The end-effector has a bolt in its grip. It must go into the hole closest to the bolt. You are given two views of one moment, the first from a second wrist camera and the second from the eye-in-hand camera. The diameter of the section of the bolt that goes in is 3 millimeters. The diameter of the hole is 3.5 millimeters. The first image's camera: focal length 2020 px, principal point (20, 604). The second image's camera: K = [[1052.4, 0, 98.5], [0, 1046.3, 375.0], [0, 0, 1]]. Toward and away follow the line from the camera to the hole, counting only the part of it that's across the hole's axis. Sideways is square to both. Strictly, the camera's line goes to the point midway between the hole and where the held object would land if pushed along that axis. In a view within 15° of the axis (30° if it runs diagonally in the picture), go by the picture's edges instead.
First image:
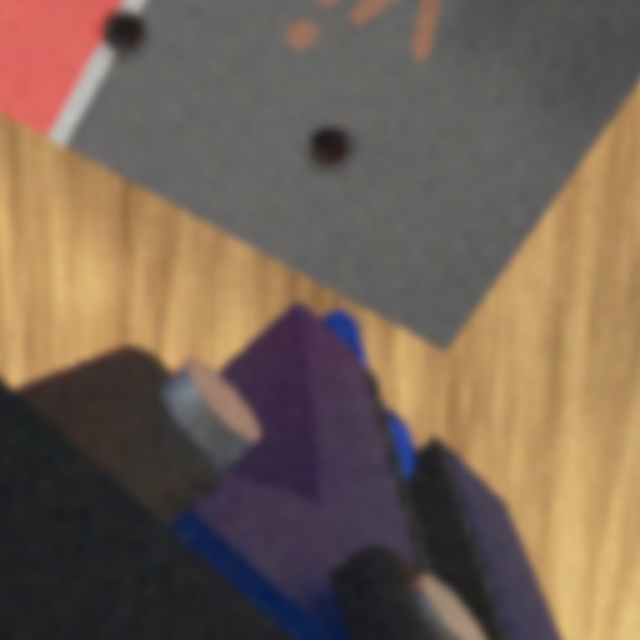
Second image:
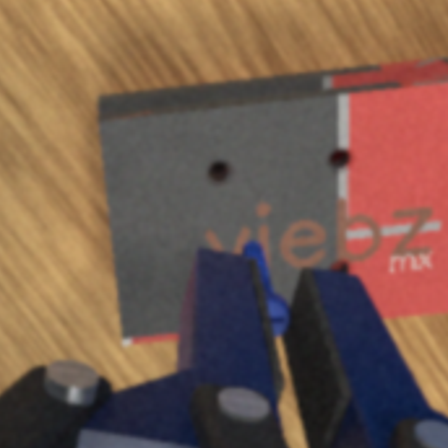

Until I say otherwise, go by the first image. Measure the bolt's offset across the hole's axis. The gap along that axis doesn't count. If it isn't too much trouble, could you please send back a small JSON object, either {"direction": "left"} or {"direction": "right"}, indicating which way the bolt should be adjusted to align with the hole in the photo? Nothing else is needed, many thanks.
{"direction": "right"}
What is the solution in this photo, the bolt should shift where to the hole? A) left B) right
B
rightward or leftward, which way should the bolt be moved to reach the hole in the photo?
rightward
